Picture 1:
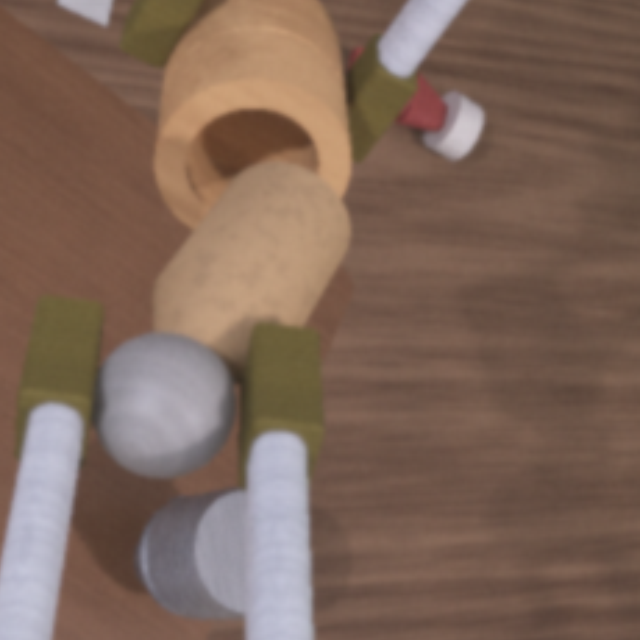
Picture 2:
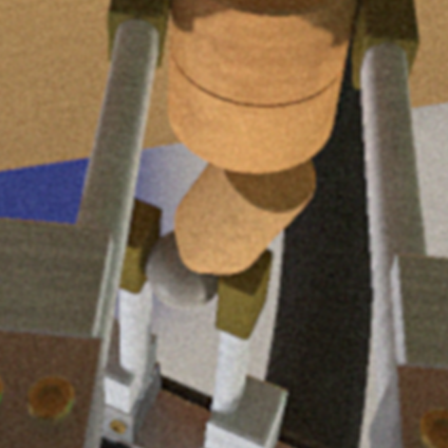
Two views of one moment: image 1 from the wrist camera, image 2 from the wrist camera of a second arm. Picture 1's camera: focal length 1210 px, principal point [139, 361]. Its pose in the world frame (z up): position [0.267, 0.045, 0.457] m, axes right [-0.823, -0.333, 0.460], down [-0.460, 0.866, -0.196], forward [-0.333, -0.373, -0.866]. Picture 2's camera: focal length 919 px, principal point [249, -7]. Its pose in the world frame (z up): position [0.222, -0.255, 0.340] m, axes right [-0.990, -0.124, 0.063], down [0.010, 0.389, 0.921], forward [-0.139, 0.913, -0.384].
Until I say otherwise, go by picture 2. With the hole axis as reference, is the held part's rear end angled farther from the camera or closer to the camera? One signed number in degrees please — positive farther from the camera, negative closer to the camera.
+5
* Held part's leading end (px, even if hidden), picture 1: [286, 220]
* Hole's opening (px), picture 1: [252, 166]
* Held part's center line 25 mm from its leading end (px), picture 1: [231, 302]
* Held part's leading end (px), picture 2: [270, 165]
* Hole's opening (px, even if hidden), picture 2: [250, 108]
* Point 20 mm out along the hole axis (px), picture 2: [243, 172]
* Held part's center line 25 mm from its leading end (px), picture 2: [225, 219]
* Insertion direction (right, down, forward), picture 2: [0.08, -0.78, -0.62]
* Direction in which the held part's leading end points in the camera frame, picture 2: [0.40, -0.63, -0.66]
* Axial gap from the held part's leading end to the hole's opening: 14.9 mm
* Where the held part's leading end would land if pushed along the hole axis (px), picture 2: [276, 117]
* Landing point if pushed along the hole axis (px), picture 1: [284, 171]

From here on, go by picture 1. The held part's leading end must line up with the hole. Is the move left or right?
Left
